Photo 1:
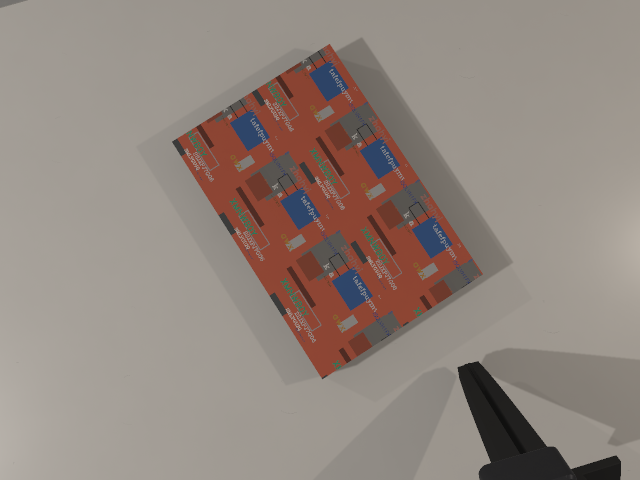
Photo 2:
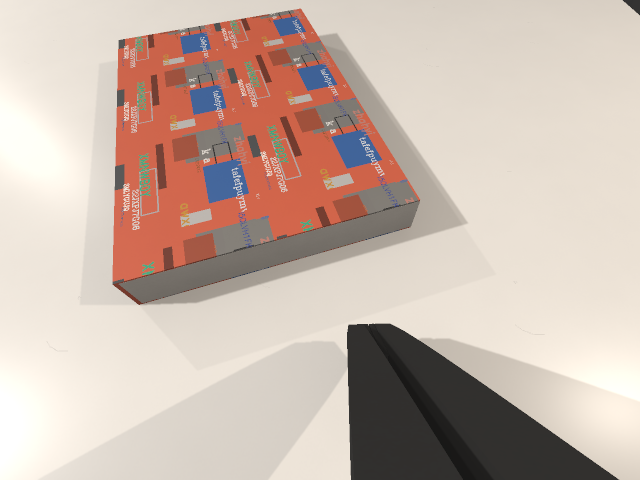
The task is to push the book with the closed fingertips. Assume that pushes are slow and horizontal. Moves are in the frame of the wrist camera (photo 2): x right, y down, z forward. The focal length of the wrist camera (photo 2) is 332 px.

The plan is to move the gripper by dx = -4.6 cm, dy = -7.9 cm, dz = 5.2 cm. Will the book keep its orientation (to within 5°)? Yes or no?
Yes

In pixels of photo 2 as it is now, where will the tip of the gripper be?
[273, 170]

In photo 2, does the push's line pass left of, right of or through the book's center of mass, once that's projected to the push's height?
Through it
